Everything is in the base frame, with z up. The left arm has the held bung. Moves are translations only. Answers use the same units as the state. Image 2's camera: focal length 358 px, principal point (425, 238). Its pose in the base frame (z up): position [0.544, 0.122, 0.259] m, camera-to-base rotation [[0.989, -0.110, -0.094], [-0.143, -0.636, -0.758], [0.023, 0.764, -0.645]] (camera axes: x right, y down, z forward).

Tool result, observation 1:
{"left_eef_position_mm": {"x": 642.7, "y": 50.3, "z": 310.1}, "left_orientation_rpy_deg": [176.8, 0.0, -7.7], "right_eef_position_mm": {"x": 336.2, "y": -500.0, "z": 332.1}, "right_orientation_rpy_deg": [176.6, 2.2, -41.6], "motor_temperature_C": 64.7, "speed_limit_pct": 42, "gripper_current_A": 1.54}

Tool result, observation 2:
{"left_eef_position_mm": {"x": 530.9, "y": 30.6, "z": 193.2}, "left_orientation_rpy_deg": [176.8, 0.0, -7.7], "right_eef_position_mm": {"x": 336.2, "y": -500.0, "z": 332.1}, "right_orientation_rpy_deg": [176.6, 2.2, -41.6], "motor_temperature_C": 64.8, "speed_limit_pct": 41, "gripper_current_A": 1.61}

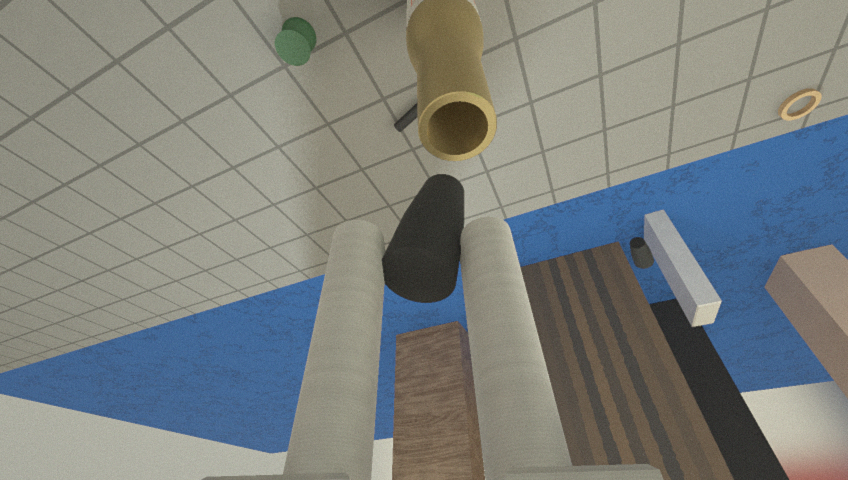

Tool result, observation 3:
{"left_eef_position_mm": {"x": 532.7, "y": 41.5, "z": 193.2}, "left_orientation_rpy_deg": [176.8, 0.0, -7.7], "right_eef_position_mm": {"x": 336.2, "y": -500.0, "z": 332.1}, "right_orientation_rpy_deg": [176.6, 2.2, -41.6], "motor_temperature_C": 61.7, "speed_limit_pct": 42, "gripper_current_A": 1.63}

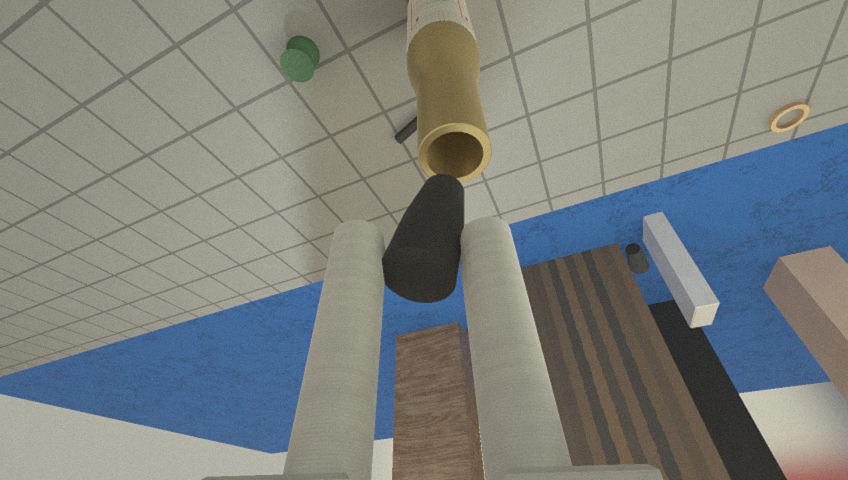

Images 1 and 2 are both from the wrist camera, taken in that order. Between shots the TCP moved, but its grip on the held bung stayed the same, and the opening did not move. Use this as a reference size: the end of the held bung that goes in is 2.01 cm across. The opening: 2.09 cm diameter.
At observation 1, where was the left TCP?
{"x": 642.7, "y": 50.3, "z": 310.1}

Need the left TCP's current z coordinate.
193.2 mm

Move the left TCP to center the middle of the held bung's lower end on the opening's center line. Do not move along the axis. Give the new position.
{"x": 538.1, "y": 47.4, "z": 193.2}
